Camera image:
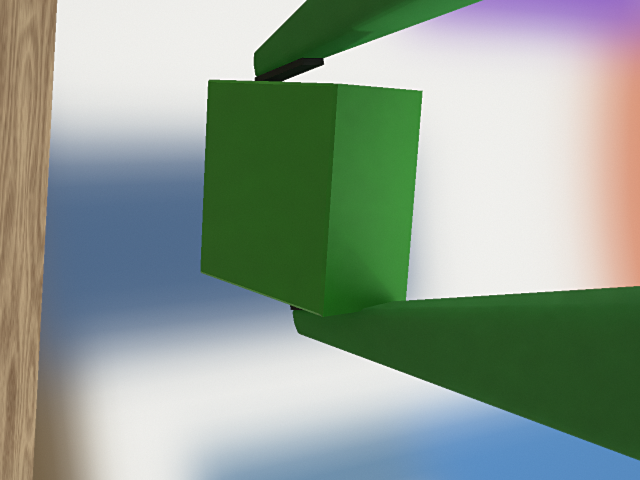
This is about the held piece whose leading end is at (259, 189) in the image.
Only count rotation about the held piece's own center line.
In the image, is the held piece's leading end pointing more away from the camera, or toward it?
toward
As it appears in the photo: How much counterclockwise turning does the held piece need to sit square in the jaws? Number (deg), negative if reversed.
14.4
